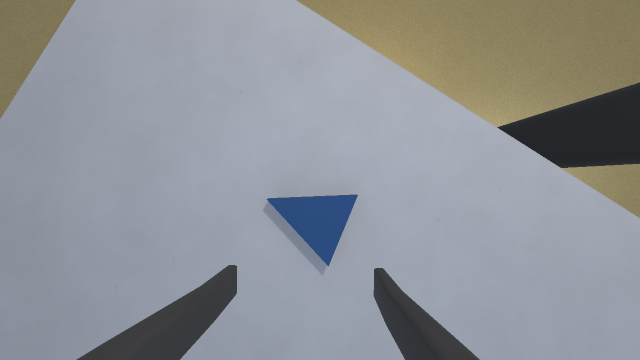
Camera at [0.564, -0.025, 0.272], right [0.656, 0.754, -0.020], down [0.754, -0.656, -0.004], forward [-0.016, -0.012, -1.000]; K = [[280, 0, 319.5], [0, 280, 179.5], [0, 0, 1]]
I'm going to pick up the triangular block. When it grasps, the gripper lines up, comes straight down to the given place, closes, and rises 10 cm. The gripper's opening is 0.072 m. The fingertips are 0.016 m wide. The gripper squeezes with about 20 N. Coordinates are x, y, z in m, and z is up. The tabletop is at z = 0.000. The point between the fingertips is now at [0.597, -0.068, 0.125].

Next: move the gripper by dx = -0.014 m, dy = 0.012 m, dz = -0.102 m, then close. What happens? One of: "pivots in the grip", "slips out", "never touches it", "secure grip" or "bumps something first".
never touches it

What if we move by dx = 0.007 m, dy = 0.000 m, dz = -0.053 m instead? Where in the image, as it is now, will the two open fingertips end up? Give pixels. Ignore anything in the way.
[266, 262] and [367, 264]

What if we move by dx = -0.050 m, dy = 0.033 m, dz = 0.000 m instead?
[221, 167] and [358, 169]
